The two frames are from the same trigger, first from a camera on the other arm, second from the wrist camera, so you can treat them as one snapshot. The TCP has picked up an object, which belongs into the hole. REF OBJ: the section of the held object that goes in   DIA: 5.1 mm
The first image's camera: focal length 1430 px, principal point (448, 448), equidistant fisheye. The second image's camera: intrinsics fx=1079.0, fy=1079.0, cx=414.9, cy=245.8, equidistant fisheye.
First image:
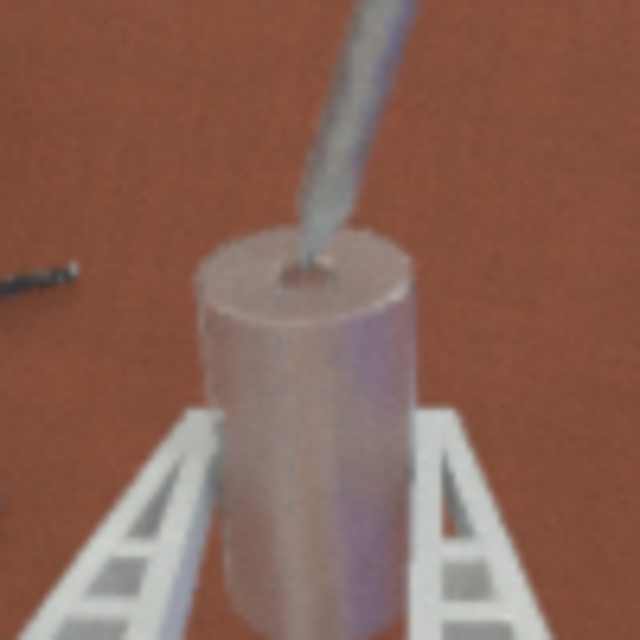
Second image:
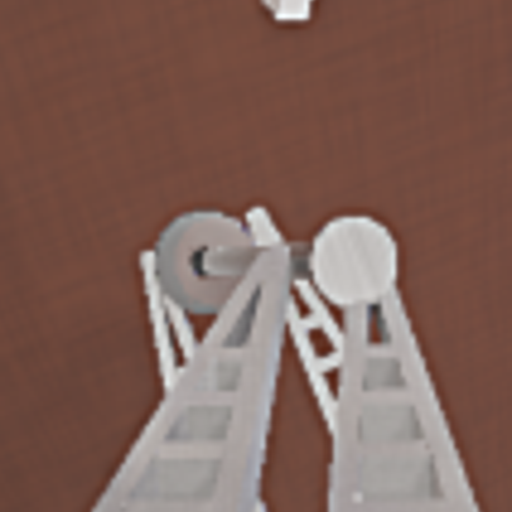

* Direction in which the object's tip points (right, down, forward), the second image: [-0.42, 0.01, 0.91]
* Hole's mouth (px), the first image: (304, 269)
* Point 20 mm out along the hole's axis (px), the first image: (293, 60)
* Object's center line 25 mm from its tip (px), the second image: (240, 261)
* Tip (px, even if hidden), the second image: (205, 261)
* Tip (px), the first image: (305, 266)
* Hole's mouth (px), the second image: (204, 261)
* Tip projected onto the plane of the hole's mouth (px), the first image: (305, 269)
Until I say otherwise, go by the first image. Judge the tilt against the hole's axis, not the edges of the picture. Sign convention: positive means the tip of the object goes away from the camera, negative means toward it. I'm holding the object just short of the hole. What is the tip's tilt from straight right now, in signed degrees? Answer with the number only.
9
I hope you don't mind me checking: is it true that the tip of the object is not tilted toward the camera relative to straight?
Yes
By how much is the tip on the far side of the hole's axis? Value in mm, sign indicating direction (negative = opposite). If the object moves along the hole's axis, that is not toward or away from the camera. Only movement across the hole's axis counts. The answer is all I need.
0.0
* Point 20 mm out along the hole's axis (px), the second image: (194, 261)
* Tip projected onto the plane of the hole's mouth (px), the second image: (205, 261)
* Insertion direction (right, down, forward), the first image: [0.00, 0.83, 0.55]
